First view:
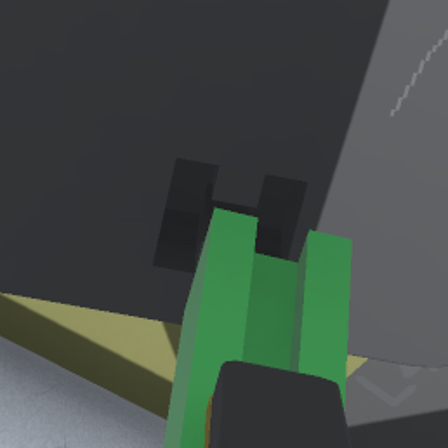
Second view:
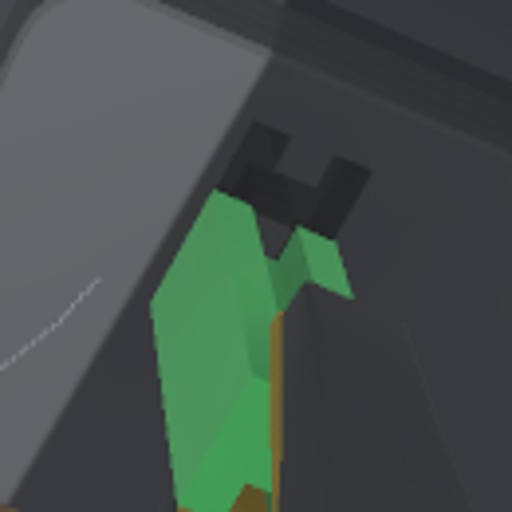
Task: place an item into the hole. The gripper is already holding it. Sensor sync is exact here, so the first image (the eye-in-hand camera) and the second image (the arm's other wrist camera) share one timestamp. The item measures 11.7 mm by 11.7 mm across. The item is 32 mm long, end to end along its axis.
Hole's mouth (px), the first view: (229, 224)
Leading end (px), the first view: (266, 276)
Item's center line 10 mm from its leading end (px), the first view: (258, 358)
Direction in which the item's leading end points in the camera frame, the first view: [0.06, -0.51, 0.86]
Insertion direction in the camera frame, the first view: [0.01, -0.45, 0.89]
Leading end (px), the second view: (242, 272)
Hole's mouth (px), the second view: (283, 199)
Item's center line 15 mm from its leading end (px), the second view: (261, 357)
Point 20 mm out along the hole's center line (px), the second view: (295, 316)
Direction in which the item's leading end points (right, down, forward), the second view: [-0.09, -0.40, 0.91]
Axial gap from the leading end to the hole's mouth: 10.7 mm
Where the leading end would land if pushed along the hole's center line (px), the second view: (238, 212)
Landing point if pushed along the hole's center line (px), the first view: (268, 204)
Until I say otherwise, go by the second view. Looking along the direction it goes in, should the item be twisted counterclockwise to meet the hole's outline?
Yes.
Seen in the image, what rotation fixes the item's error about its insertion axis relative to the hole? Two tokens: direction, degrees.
anticlockwise 2
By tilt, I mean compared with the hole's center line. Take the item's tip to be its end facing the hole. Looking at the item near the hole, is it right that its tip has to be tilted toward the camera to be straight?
Yes
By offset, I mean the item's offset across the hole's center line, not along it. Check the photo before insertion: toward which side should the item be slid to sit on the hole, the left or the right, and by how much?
The right, 4.1 mm
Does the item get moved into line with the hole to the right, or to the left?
right
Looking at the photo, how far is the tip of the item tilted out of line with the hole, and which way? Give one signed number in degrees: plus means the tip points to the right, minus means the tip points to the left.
-4°
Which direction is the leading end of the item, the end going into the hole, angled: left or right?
left
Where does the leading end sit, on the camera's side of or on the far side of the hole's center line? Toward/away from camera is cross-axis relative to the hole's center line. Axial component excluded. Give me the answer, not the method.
Far side
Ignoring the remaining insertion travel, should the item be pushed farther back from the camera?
No.
